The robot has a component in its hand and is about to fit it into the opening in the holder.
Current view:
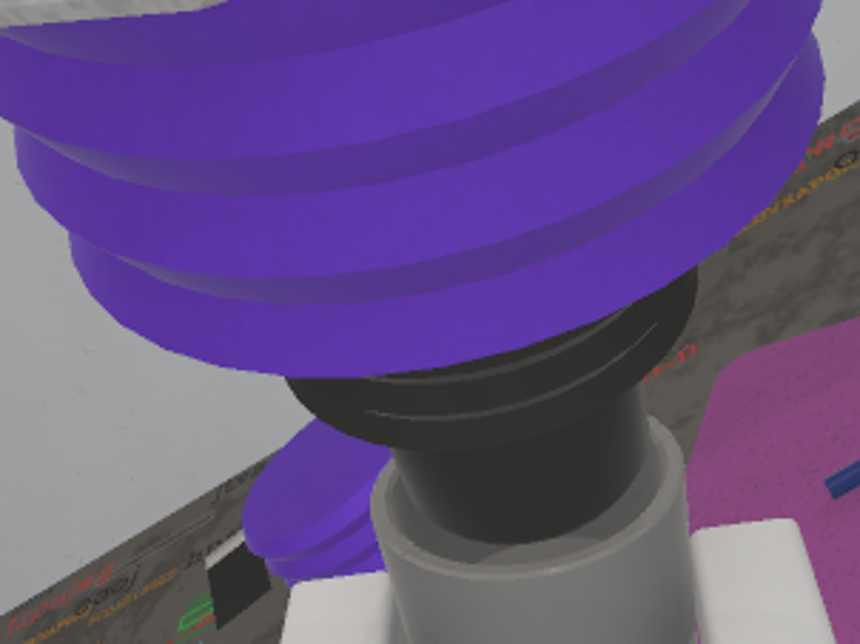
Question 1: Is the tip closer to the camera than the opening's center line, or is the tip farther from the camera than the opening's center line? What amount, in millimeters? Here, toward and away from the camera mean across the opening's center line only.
Closer, 2.1 mm
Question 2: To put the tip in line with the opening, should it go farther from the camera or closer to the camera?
Farther
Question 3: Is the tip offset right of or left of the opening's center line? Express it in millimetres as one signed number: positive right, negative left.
+0.5
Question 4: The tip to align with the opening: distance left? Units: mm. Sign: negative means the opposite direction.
+0.5
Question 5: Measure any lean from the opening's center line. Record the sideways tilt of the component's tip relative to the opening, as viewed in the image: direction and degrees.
Right, 3°
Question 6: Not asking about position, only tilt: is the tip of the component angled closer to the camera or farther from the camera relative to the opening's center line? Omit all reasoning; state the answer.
Farther
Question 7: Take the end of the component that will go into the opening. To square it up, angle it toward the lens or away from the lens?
Toward the lens
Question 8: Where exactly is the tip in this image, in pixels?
(526, 455)
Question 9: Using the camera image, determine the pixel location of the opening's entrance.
(525, 475)
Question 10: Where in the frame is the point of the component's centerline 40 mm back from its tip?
(417, 48)
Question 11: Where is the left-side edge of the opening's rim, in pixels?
(389, 500)
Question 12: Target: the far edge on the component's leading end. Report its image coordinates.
(511, 378)
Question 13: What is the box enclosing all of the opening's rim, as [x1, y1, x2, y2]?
[390, 402, 662, 561]
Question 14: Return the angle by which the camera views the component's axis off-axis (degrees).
47°
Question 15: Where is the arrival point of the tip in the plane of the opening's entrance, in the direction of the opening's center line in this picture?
(532, 486)
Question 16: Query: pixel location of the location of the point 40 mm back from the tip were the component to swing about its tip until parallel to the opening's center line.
(444, 3)
